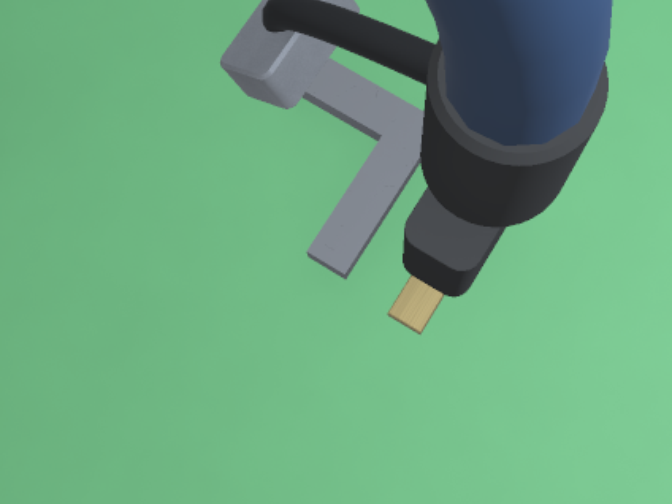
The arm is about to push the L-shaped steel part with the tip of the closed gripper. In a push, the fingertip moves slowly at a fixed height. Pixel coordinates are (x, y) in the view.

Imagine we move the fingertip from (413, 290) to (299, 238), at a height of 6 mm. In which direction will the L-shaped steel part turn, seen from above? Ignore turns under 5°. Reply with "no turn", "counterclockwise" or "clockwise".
clockwise
